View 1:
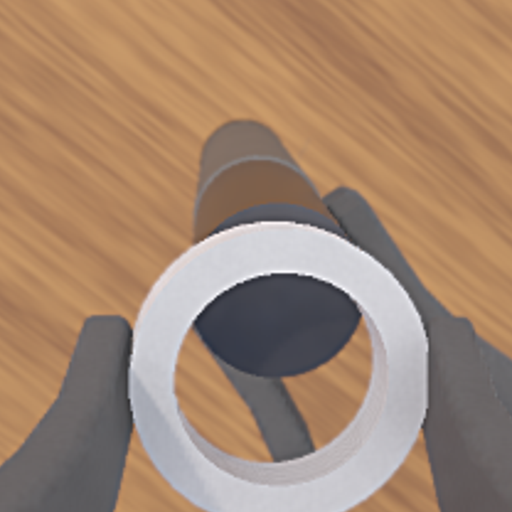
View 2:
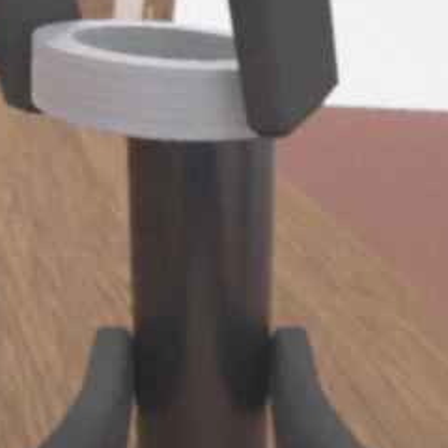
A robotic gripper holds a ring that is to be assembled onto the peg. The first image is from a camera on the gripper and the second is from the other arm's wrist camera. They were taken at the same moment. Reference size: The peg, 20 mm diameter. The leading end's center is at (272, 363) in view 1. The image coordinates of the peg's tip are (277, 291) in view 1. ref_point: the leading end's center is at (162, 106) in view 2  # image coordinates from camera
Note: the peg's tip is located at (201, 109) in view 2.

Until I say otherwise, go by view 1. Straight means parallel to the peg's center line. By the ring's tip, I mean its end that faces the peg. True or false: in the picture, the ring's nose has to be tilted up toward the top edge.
True

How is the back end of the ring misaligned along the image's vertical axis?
Tilted up

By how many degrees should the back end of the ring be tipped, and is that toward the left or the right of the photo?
4°, toward the left.

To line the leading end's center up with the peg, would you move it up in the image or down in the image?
Up

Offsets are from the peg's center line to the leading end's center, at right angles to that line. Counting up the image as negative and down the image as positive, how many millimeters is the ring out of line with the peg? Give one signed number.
+7.8 mm
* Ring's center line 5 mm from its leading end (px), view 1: (278, 374)
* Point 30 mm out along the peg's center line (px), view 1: (295, 361)
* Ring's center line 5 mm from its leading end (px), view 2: (165, 65)
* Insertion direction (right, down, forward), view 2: [0.00, 0.93, 0.36]
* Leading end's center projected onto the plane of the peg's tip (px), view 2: (162, 119)
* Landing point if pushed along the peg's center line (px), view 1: (272, 359)
